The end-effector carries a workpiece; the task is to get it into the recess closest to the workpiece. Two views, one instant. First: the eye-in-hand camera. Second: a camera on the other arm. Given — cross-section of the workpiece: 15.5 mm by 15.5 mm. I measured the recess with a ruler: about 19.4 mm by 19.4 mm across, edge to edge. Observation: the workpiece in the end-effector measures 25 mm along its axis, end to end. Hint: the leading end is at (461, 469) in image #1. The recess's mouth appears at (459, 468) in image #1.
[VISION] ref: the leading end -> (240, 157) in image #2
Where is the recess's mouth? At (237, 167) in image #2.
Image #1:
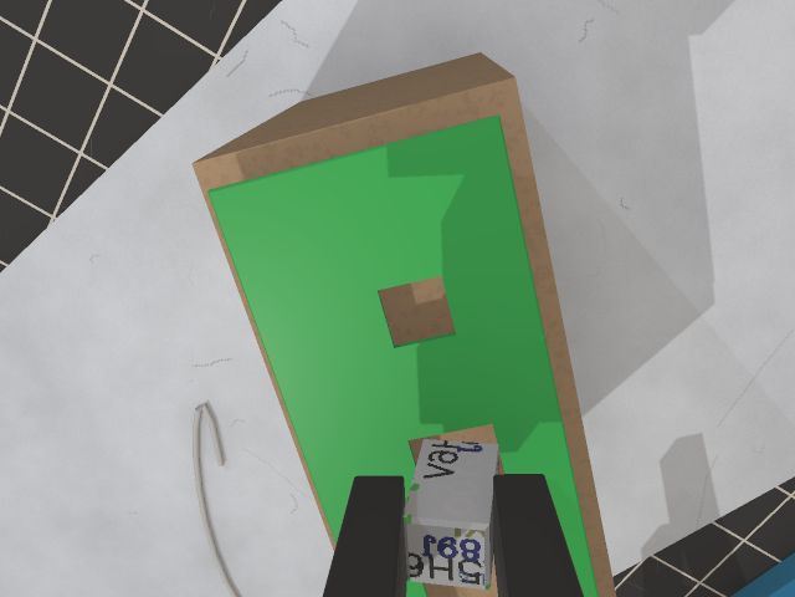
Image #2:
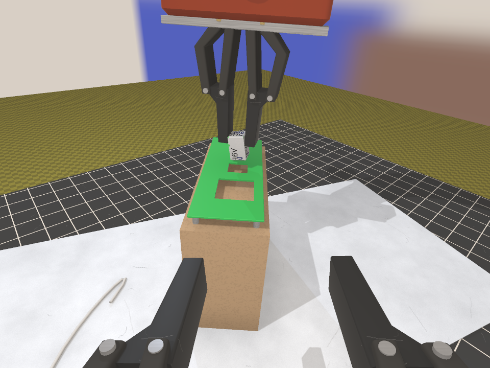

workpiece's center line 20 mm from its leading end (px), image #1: (449, 537)
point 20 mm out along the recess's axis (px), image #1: (462, 527)
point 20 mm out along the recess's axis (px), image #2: (238, 149)
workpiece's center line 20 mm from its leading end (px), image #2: (238, 138)
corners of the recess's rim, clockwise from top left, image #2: (229, 162), (247, 163), (247, 173), (227, 171)
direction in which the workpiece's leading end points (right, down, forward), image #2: [0.10, 0.84, 0.53]
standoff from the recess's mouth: 9.1 mm
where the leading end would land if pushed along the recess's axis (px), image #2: (239, 165)
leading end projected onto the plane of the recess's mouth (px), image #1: (460, 445)
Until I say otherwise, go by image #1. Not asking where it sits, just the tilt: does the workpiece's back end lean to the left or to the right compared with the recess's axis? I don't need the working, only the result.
left
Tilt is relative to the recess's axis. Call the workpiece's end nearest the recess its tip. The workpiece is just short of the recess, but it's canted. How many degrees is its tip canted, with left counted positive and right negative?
-8°
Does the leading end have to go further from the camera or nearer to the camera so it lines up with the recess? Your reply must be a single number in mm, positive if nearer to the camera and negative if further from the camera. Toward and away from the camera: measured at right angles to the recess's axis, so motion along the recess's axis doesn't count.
-6.1
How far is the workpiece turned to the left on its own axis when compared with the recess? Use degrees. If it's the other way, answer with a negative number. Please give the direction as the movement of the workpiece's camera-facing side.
-12
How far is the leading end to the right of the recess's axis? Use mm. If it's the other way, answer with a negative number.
+0.5
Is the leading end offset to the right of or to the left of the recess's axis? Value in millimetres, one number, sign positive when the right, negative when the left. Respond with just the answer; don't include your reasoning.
+0.5
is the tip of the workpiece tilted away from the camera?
no
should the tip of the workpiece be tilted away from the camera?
yes
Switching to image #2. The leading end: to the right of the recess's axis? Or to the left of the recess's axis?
right
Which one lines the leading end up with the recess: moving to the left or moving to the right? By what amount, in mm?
left, 1.8 mm
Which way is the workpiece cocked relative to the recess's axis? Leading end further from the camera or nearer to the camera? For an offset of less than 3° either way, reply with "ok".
ok
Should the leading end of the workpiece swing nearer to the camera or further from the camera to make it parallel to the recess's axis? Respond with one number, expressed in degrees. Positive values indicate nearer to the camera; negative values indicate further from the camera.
+1
